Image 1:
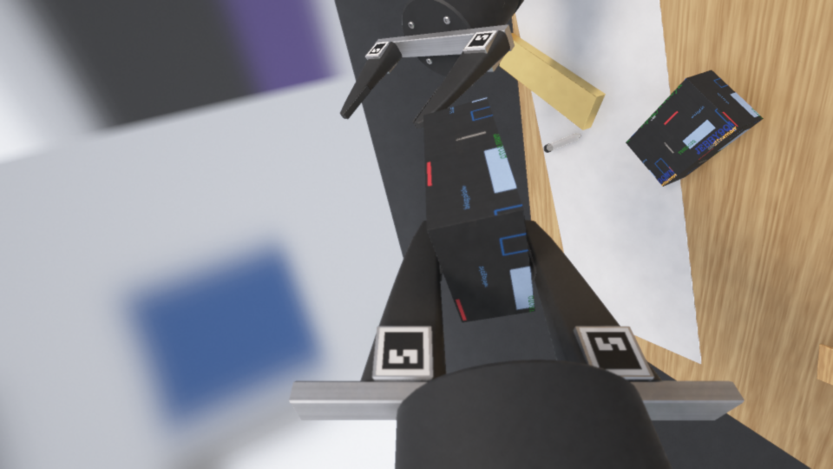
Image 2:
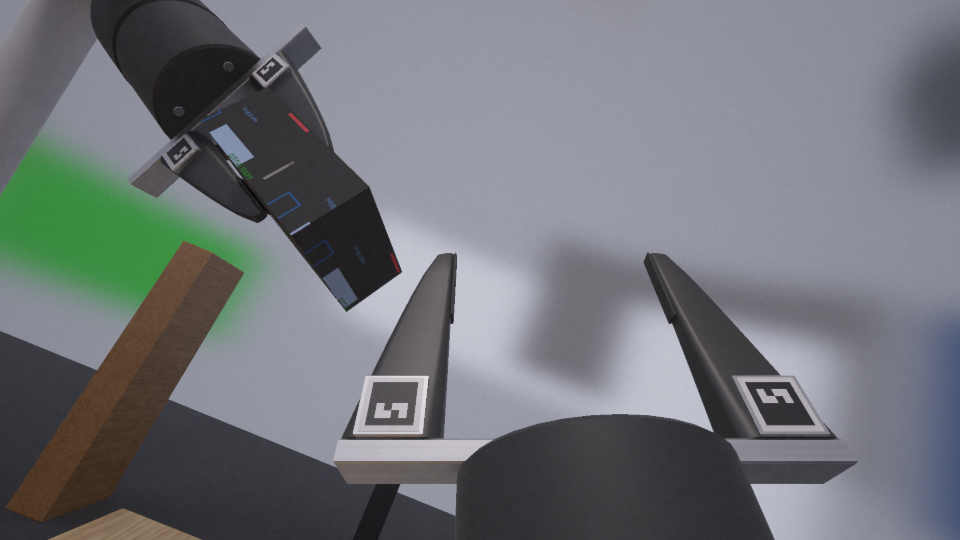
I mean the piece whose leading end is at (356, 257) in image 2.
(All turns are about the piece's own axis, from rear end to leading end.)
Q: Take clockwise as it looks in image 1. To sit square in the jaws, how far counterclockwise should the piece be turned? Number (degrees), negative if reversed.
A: -16
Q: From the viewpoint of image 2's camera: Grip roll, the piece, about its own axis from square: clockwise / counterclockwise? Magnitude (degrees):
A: 16° clockwise
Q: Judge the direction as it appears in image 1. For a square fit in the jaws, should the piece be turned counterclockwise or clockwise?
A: Clockwise
